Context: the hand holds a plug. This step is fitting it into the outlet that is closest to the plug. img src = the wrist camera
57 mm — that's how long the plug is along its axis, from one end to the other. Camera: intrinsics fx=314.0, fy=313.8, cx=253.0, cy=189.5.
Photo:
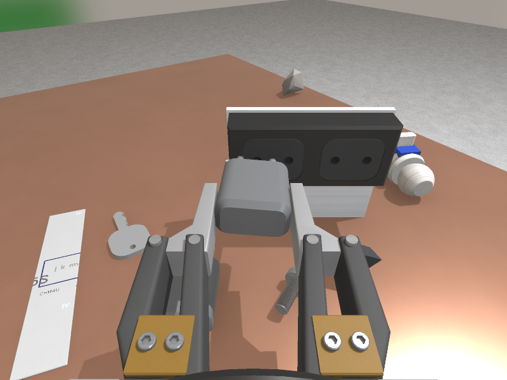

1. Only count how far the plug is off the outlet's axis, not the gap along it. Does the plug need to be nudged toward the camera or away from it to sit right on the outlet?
Away from it

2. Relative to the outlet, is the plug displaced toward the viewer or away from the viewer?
Toward the viewer

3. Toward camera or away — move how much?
1.7 mm away from the camera.

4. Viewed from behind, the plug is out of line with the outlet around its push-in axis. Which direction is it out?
Clockwise

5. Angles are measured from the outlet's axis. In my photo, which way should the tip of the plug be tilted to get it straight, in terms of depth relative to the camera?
Toward the camera

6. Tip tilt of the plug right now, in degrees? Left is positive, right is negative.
-2°

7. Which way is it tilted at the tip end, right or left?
right

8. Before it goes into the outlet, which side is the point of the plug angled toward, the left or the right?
It's angled toward the right.

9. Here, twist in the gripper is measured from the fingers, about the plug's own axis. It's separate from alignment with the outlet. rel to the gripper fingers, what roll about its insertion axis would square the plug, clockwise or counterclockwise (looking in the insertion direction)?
counterclockwise

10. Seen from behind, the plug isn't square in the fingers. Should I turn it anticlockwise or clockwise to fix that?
anticlockwise

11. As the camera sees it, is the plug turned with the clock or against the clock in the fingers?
with

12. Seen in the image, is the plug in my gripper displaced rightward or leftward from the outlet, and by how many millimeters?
Leftward, 9.7 mm

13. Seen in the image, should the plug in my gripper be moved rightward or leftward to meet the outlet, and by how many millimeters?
Rightward, 9.7 mm

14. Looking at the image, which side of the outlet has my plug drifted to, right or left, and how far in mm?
Left, 9.7 mm
